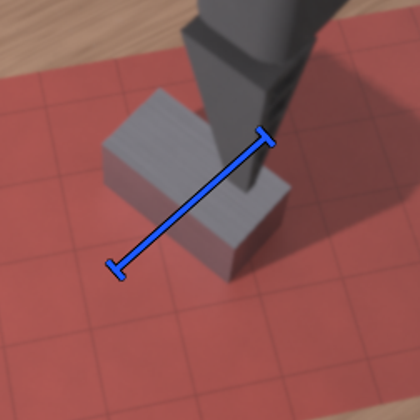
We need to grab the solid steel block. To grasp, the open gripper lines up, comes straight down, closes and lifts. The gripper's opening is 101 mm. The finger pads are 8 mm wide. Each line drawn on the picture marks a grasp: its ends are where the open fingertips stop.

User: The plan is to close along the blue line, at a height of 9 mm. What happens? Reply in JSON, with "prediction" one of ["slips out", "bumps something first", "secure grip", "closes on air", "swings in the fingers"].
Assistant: {"prediction": "secure grip"}
